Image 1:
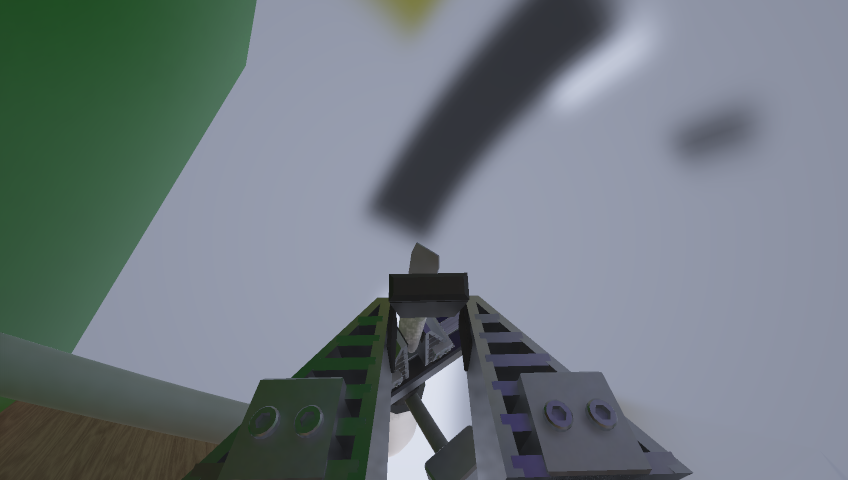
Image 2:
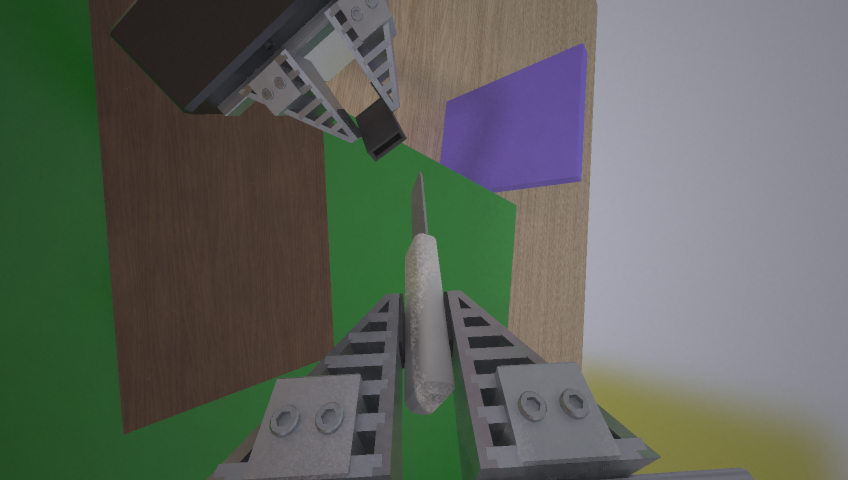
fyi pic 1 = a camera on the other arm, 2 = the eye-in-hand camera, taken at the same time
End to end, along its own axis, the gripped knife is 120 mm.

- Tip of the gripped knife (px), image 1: (427, 249)
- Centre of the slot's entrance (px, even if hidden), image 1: (427, 308)
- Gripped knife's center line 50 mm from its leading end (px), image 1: (416, 301)
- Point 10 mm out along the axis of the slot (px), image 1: (426, 311)
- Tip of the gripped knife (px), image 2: (416, 180)
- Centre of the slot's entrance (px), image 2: (387, 145)
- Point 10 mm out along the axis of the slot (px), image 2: (391, 156)
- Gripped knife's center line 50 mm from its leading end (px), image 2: (419, 232)
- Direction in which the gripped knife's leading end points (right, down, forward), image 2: [-0.05, -0.63, 0.78]
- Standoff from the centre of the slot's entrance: 4.9 mm
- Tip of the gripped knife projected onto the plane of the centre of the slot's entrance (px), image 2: (413, 175)
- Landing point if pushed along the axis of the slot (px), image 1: (427, 245)

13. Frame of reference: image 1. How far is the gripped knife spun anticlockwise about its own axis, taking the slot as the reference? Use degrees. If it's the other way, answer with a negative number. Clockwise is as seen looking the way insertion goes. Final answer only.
36

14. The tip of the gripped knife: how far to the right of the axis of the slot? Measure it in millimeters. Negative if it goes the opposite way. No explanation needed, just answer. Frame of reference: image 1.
0.4

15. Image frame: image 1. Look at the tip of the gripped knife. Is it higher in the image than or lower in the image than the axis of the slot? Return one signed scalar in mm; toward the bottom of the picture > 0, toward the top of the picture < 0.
-26.0

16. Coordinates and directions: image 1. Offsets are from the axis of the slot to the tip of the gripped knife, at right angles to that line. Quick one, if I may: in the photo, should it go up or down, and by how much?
Down, 26.0 mm

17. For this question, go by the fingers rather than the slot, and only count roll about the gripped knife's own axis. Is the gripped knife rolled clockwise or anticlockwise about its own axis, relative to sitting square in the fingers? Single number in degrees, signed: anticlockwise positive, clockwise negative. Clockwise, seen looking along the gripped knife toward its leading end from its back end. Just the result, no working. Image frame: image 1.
-23

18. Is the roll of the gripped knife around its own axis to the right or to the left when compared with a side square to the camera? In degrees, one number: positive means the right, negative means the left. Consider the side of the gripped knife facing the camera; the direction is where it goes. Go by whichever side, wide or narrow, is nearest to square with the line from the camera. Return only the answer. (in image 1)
-23

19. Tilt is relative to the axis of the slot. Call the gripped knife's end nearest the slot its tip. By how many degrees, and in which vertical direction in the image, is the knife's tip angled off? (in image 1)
18° up

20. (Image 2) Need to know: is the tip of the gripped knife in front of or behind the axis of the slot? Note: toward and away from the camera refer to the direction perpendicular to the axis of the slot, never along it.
Behind

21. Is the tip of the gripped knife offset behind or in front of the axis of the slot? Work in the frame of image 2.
Behind
